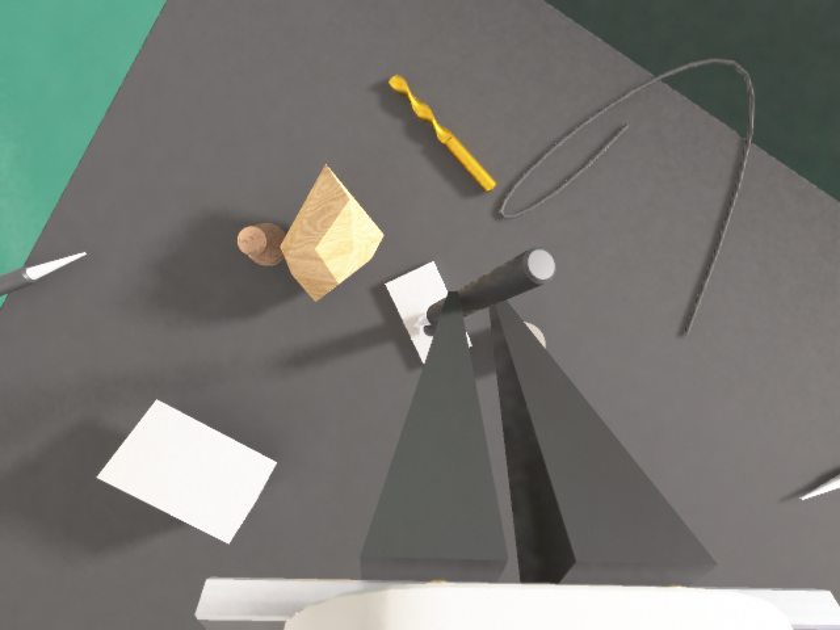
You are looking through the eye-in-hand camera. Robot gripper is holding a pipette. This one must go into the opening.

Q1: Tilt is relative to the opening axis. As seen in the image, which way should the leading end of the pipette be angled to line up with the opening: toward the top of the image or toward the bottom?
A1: top
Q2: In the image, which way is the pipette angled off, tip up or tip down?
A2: Tip down
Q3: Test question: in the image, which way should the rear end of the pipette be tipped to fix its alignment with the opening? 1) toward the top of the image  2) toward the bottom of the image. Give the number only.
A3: 2
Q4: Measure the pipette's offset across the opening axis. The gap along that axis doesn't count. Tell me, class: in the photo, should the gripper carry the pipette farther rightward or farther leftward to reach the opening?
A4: It should carry it farther rightward.
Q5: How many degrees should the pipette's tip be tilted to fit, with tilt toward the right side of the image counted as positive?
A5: 16°
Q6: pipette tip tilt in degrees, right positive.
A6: -16
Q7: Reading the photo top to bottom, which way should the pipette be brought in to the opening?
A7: Toward the bottom
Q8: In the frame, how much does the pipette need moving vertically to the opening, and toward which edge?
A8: 1.9 mm, toward the bottom edge
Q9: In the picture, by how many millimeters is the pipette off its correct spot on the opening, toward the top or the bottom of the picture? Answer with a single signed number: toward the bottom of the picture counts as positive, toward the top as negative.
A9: -1.9 mm
